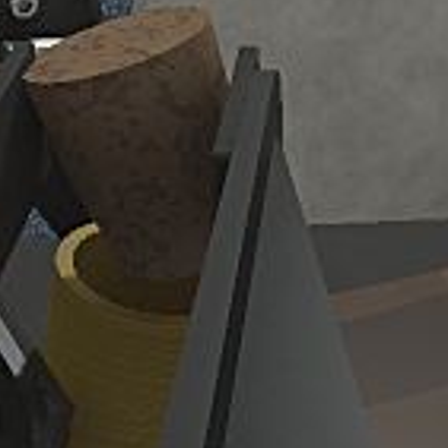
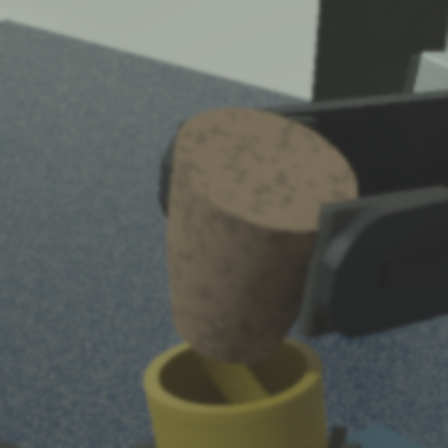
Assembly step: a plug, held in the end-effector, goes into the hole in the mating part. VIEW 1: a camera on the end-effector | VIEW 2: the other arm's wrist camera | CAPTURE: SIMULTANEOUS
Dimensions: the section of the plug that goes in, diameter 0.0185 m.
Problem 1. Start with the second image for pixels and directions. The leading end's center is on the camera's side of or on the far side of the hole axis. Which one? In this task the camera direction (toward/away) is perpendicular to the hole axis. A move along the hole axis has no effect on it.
far side
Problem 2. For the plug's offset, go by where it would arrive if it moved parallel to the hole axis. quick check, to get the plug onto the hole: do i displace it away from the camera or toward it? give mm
toward the camera, 4 mm
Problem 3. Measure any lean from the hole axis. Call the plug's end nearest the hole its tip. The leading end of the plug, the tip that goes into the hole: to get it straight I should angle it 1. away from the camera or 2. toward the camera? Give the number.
2
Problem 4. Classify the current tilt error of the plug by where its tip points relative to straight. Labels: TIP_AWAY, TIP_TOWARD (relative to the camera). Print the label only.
TIP_AWAY
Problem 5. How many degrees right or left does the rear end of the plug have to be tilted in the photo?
16° left.
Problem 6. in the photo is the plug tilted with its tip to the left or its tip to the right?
left
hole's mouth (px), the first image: (159, 267)
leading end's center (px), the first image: (188, 246)
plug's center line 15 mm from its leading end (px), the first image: (144, 121)
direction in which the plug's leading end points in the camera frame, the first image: [0.25, 0.89, 0.38]
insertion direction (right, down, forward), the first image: [-0.22, 0.89, 0.40]
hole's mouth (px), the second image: (234, 369)
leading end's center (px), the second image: (229, 322)
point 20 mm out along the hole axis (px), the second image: (211, 211)
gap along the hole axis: 5 mm
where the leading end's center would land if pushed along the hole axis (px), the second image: (233, 356)
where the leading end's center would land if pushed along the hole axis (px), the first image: (181, 283)
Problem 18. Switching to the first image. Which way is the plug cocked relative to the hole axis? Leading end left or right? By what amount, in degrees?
28 deg right
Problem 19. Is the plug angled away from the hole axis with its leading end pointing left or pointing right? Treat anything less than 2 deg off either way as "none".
right
